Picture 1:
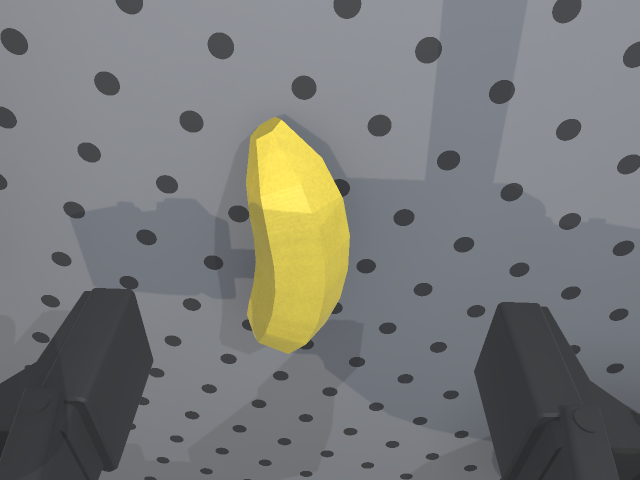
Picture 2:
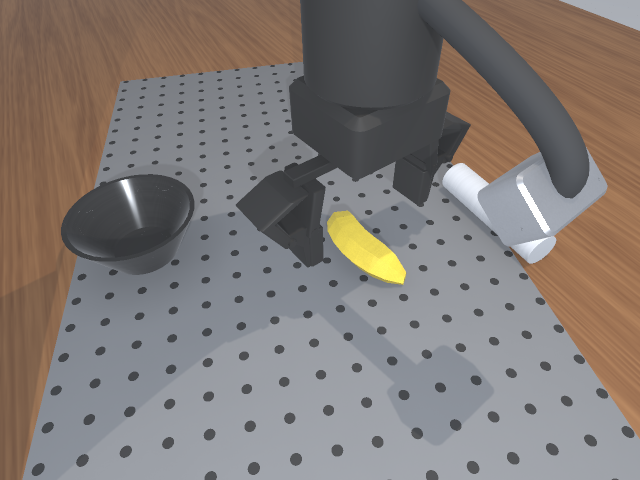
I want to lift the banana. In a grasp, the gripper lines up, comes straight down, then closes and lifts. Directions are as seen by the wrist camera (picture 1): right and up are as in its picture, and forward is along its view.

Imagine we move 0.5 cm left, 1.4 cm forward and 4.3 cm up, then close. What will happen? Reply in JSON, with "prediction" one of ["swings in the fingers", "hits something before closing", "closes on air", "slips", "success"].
{"prediction": "success"}

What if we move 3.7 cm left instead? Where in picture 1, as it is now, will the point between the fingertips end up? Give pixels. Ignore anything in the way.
(161, 333)

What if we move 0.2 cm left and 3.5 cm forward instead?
(310, 312)
